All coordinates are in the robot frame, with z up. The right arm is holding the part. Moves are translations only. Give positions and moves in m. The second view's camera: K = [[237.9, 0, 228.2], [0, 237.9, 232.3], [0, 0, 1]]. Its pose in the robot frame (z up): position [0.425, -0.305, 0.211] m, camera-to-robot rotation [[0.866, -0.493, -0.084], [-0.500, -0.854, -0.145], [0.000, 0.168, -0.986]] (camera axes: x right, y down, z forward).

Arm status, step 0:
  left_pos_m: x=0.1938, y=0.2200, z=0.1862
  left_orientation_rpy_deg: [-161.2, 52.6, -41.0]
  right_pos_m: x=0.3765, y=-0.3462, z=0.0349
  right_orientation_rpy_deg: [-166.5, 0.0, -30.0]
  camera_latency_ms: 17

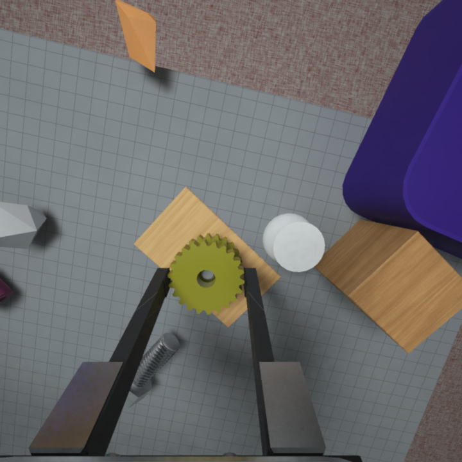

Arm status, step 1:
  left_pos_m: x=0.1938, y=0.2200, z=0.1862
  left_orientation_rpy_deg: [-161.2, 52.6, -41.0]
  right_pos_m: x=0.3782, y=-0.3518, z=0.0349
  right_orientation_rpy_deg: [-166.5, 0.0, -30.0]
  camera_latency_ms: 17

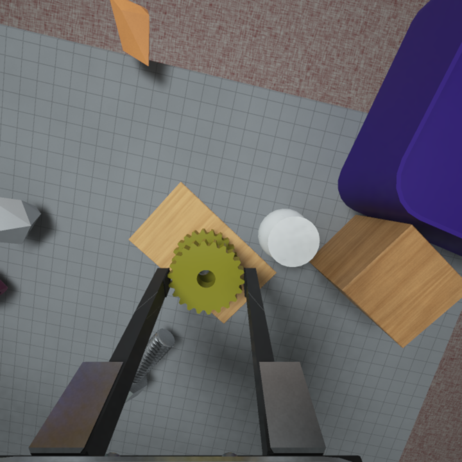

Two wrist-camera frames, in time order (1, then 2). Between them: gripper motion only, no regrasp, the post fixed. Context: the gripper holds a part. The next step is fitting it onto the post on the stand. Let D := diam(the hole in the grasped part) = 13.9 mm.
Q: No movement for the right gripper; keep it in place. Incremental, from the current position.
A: x=0.0000, y=0.0000, z=0.0000
